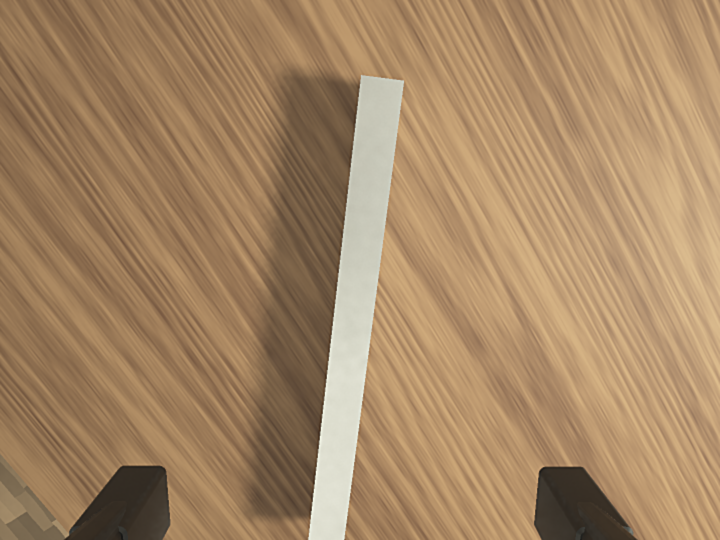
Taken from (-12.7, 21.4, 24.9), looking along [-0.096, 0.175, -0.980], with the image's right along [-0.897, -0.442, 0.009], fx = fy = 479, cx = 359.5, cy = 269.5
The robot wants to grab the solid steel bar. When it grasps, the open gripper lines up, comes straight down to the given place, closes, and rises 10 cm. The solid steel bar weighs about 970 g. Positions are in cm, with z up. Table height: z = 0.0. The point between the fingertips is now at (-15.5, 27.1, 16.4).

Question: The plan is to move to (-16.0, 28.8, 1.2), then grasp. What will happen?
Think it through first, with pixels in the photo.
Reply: Open fingertips: (279, 332) and (420, 332)
Their height above the table: 1.2 cm
Way in: clear.
The fingers overlap it by 1.6 cm from their tips.
Width at the pads: 1.9 cm
Once gripped, the pads press on it about 5° from head-on.
Weight: about 970 g
Center of mass: (351, 328), 0.3 cm horizontally from the middle of where it's gripped
The pads can hold that.
Answer: It's held firmly, and lifts cleanly.
